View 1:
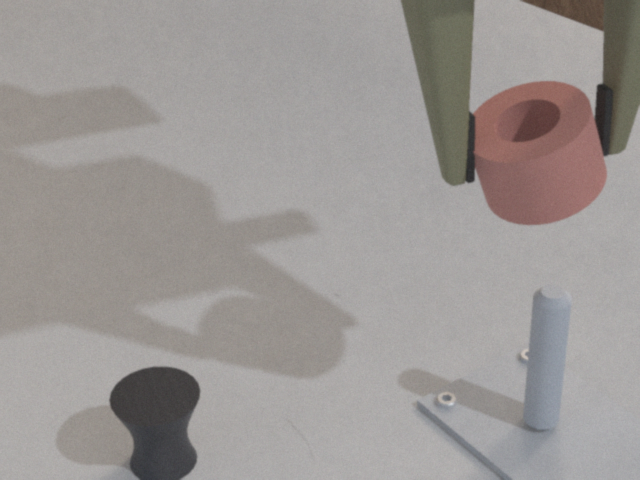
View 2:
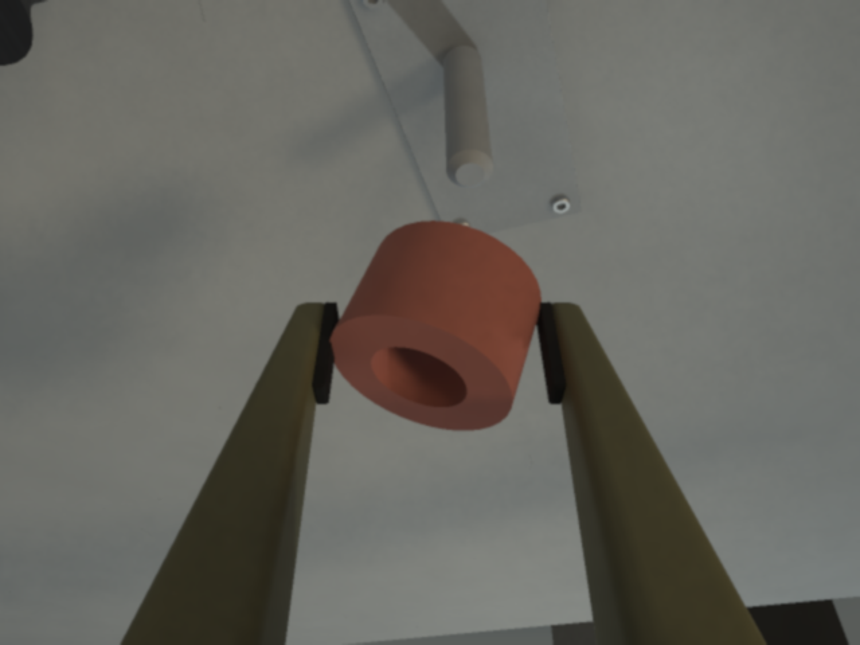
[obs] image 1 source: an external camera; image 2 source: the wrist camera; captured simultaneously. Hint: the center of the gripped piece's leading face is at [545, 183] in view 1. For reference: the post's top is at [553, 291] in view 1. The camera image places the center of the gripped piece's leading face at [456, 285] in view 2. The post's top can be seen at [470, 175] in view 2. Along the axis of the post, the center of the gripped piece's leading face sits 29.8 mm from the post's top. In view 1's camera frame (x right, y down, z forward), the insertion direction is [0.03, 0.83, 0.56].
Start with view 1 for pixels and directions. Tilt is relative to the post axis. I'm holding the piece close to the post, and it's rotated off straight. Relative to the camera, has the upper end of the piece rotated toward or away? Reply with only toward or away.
toward
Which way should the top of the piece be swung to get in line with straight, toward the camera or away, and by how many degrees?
Away from the camera, 10°
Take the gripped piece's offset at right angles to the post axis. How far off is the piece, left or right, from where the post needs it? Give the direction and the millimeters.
4.0 mm left
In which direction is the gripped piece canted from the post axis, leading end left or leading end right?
Right
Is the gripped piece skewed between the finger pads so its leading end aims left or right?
Right
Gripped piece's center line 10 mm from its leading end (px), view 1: [535, 150]
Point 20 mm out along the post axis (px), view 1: [559, 221]
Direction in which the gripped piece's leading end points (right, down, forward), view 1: [0.33, 0.71, 0.62]
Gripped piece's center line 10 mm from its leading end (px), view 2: [437, 333]
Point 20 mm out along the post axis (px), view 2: [474, 249]
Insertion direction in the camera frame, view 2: [0.00, -0.79, 0.61]
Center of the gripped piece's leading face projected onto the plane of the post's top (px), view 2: [452, 167]
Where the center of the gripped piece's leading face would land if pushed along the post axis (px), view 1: [536, 290]
